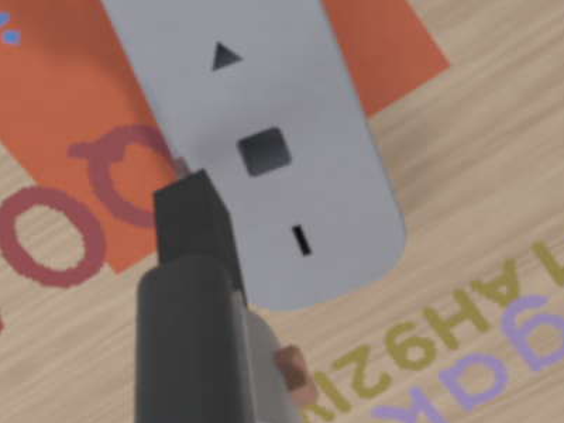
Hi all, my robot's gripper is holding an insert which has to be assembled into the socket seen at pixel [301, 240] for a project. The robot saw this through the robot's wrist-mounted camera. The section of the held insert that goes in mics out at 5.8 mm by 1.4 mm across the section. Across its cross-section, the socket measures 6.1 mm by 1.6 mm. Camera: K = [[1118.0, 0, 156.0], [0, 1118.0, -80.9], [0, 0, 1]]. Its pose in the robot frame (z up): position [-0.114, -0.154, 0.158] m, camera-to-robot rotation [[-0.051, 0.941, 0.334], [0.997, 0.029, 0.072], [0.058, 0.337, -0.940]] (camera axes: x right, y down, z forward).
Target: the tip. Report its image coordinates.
x=187, y=172

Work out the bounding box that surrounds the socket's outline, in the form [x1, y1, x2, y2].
[290, 223, 312, 257]

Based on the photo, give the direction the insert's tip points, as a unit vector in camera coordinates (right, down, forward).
[-0.05, -0.30, 0.95]

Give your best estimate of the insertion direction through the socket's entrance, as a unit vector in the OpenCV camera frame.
[-0.06, -0.34, 0.94]

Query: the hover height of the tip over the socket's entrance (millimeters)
2.7

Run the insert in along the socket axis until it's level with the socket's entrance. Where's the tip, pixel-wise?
x=185, y=162

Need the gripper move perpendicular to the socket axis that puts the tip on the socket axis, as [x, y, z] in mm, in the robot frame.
[13.8, 19.2, 0.0]

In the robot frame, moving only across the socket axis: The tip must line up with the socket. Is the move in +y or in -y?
+y

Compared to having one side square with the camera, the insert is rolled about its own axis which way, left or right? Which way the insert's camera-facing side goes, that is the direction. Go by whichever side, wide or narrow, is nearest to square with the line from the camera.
left

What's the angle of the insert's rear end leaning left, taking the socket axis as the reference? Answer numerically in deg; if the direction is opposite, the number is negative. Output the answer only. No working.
0

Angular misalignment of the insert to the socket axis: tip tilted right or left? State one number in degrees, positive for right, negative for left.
0

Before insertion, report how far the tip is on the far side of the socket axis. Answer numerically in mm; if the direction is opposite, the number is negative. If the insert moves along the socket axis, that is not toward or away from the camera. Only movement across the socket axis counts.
-18.5

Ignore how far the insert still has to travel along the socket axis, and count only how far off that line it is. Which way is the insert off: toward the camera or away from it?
Toward the camera, 18.5 mm.

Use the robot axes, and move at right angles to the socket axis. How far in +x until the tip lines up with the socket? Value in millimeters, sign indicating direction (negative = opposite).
13.8

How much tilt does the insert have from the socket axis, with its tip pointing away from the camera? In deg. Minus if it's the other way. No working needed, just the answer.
3

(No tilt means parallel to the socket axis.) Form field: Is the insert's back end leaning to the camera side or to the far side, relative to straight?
The back end leans 3° to the camera side.
